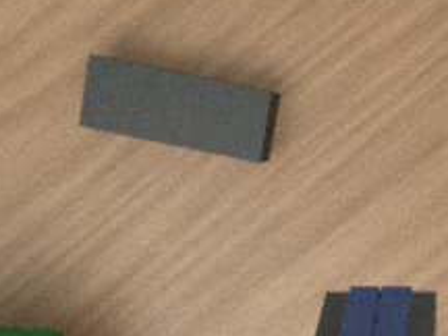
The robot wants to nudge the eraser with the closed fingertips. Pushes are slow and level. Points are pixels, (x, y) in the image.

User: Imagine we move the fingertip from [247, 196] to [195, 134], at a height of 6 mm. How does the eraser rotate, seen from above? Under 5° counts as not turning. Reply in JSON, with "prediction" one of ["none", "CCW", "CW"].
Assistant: {"prediction": "CCW"}
